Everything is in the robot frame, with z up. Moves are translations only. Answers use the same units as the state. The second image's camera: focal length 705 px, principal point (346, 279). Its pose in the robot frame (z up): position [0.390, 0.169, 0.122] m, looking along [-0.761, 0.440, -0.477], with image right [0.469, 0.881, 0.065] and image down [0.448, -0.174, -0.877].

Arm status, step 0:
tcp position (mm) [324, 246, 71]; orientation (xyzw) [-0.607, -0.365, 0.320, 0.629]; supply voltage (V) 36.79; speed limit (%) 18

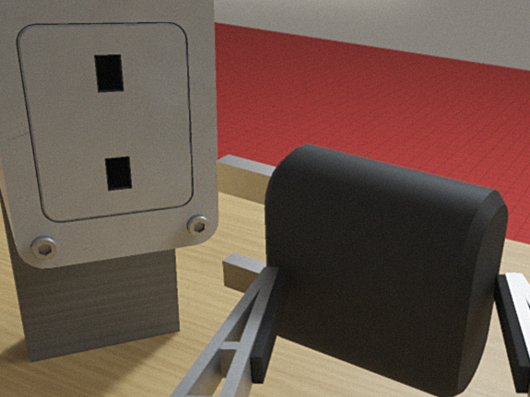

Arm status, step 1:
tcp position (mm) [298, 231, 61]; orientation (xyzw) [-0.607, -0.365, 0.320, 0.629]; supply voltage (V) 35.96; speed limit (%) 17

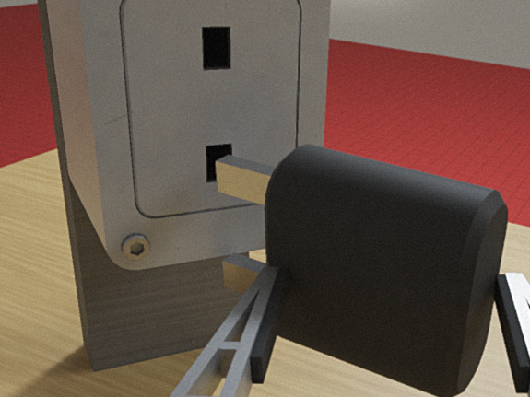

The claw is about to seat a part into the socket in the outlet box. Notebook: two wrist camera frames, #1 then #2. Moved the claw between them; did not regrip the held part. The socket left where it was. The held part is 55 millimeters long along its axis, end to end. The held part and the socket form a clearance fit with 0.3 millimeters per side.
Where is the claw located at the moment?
[298, 231, 61]
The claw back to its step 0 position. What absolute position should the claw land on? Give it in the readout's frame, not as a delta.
[324, 246, 71]
